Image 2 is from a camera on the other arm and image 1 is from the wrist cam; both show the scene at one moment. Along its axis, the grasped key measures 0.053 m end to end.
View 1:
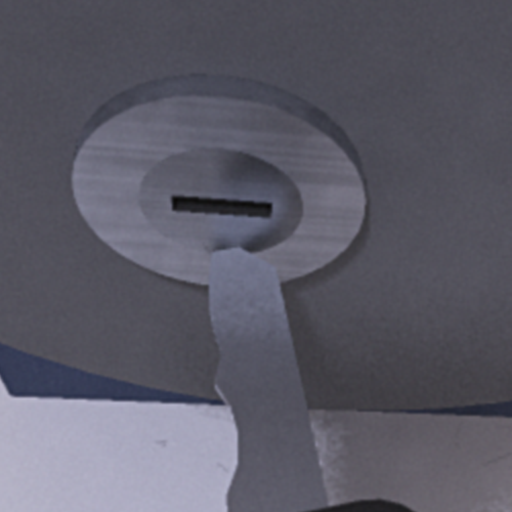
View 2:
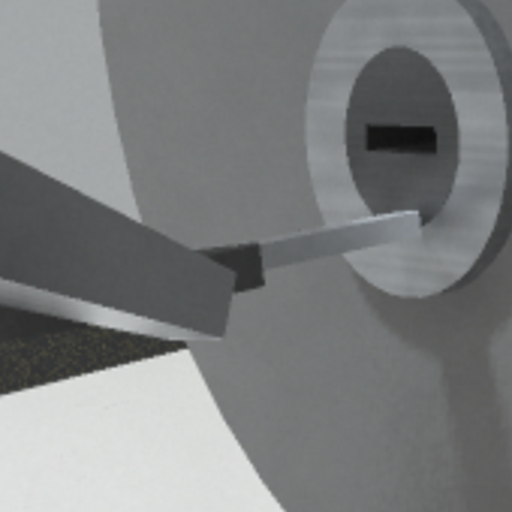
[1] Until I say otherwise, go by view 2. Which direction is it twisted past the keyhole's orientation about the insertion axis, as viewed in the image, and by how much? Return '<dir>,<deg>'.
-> counterclockwise,7.8
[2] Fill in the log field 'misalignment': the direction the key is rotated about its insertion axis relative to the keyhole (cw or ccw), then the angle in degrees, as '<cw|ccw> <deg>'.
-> ccw 7.8
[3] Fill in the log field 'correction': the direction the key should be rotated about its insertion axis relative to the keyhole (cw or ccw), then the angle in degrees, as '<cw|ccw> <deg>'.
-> cw 7.8
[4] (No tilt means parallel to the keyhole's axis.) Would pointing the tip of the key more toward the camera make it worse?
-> No
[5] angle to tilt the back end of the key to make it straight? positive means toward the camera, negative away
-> -11.6°
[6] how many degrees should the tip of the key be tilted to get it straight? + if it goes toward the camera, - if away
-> +11.6°
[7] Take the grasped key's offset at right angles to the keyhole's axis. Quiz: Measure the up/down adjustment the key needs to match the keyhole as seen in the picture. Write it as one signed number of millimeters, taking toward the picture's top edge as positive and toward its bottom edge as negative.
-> +6.8 mm
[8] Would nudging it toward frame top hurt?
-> No
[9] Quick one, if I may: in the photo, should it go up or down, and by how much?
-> Up, 6.8 mm
